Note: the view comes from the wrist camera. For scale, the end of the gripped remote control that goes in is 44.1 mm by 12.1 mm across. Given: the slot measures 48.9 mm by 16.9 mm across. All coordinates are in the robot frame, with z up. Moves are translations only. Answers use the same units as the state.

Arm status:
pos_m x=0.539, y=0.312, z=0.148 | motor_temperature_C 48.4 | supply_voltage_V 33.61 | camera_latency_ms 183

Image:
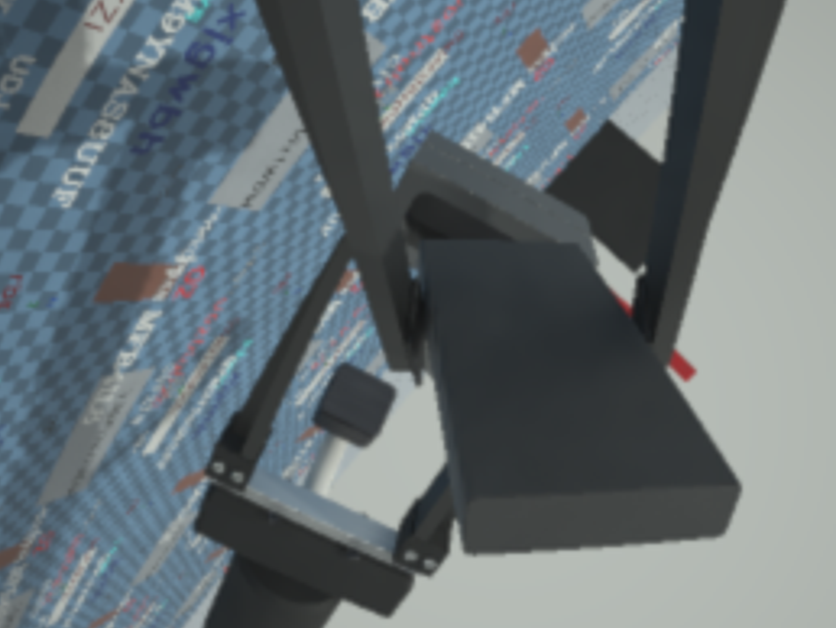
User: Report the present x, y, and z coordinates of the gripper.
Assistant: x=0.539, y=0.312, z=0.148
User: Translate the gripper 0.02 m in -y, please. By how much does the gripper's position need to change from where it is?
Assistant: x=0.000, y=-0.020, z=0.000
